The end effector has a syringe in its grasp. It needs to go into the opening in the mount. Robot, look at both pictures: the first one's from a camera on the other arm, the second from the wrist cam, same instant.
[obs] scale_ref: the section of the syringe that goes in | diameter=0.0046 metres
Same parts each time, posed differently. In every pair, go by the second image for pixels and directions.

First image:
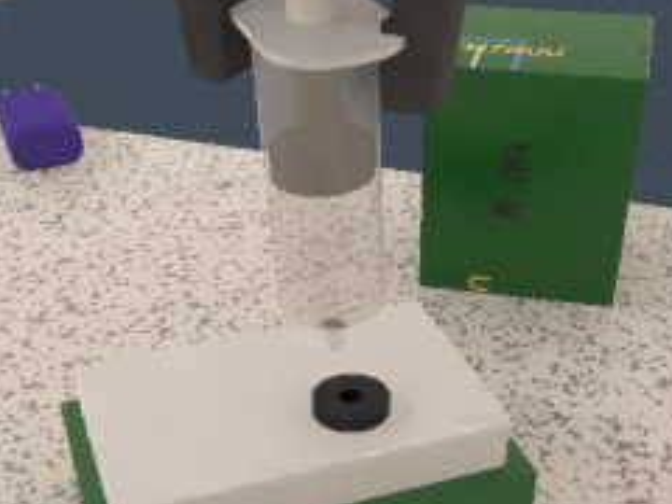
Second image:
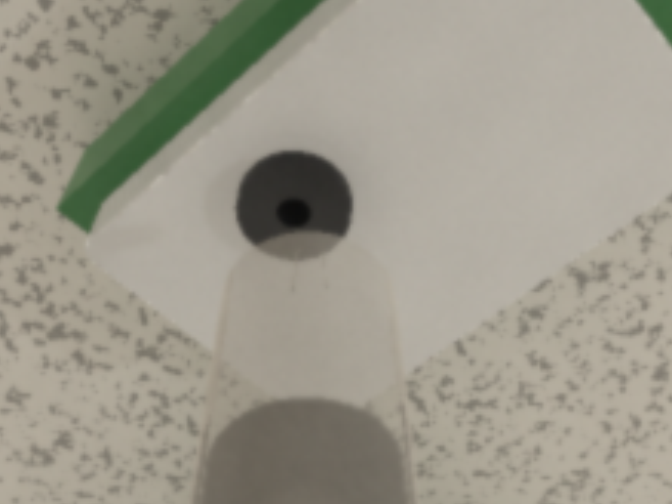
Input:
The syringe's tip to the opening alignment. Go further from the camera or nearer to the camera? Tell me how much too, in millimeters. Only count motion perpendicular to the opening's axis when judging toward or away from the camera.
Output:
1.6 mm further

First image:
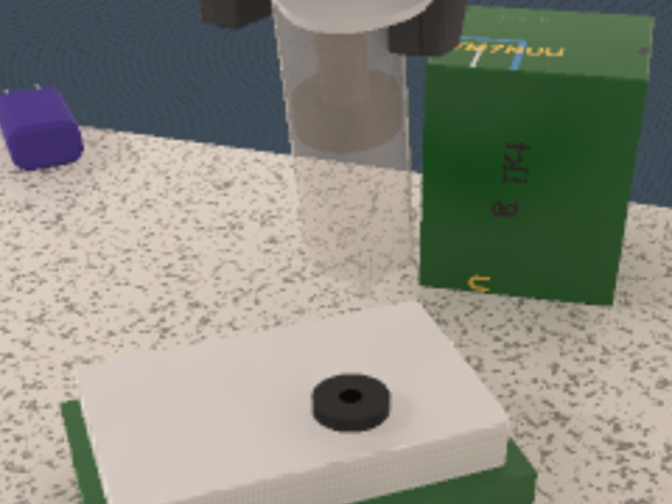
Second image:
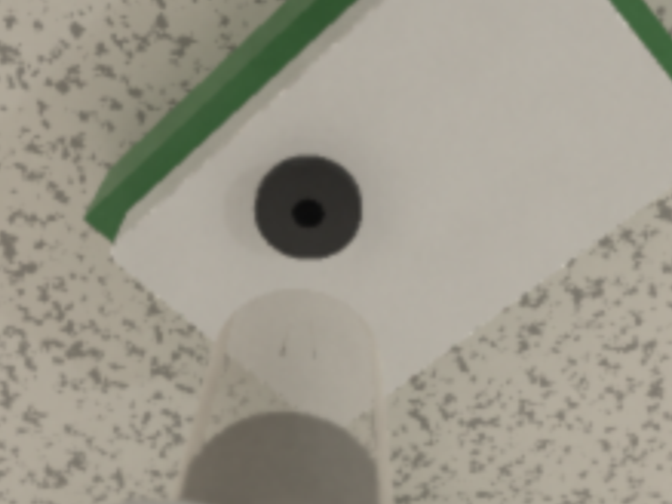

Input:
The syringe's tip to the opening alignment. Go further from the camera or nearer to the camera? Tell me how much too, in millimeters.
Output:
6.5 mm nearer

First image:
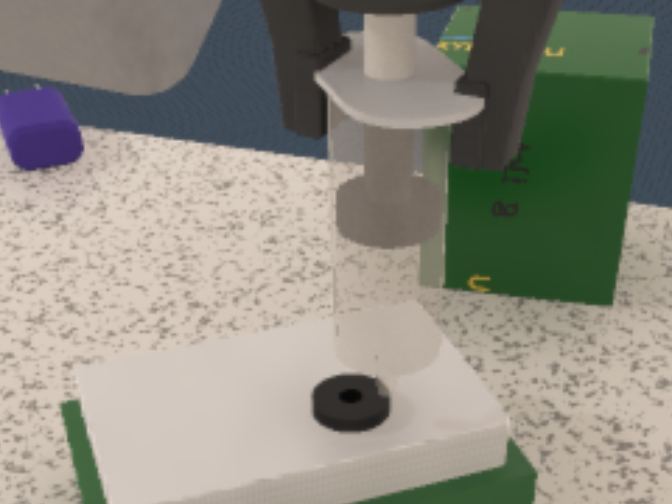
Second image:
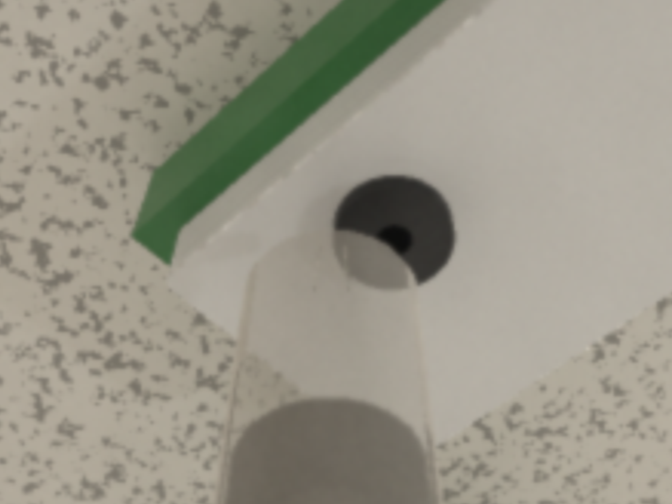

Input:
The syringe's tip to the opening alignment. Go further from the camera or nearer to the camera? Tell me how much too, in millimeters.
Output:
1.3 mm further
